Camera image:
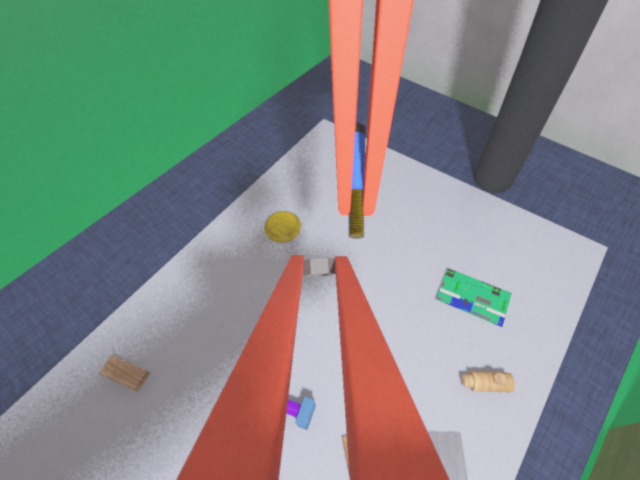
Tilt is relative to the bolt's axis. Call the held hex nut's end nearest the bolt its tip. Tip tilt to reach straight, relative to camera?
4° away from the camera.
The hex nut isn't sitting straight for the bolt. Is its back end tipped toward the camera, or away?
Away
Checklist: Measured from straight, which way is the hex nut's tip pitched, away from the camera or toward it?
The tip is pitched 4° toward the camera.
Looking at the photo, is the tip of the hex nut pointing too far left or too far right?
It's pointing too far left.
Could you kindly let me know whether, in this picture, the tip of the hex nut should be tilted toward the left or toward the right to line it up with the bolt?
The tip should be tilted toward the right.
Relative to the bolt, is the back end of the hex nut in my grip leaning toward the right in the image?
Yes
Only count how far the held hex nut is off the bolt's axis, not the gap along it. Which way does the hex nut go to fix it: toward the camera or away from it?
Away from the camera, 8.4 mm.
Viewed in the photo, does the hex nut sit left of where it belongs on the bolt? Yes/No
Yes
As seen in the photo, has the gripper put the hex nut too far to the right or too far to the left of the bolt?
It has put it too far to the left.
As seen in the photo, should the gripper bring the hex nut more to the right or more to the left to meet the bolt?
It should bring it more to the right.
